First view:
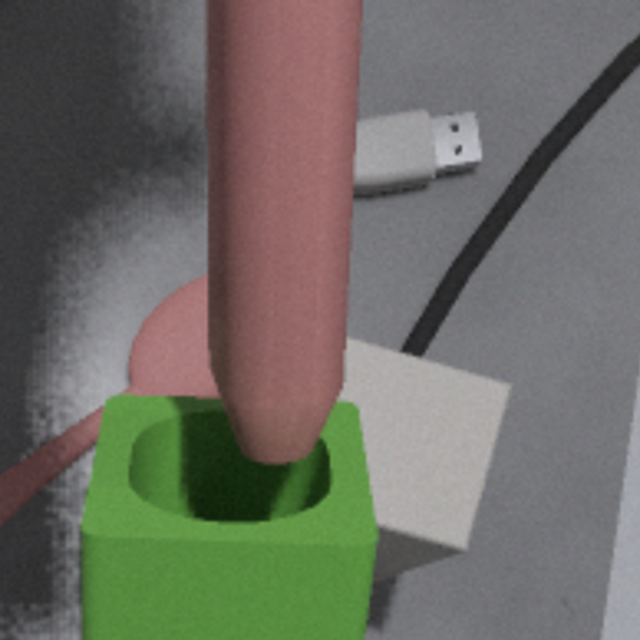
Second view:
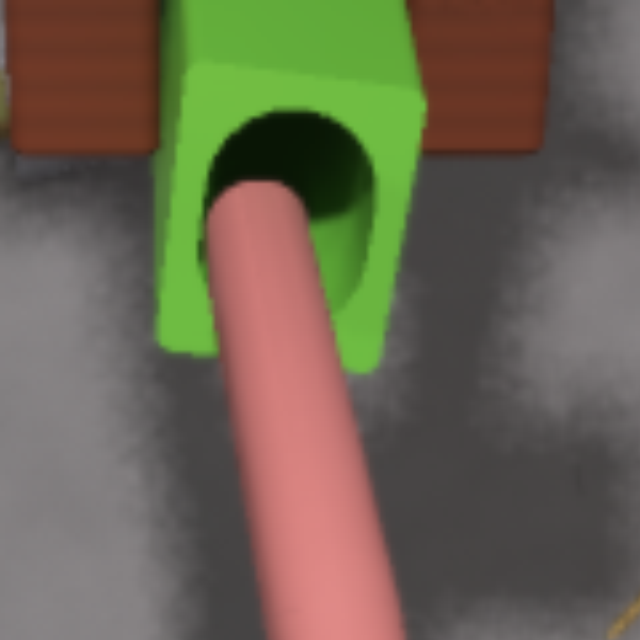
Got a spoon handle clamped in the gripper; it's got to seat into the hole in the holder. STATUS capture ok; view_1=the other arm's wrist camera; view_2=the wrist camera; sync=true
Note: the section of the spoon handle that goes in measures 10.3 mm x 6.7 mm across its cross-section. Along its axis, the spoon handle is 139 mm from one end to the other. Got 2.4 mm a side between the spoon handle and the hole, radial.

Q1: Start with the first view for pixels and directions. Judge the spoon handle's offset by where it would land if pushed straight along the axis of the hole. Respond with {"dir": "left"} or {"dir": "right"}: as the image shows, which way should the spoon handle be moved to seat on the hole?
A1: {"dir": "left"}
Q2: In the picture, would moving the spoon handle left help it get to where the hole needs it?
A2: Yes
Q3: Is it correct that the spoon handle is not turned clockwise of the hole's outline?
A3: Yes
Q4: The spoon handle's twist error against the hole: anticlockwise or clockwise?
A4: The twist error is anticlockwise.
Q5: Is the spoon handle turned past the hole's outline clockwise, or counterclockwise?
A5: counterclockwise
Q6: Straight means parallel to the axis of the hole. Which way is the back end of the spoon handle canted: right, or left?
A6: It's canted left.
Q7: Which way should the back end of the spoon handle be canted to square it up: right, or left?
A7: It should be canted right.
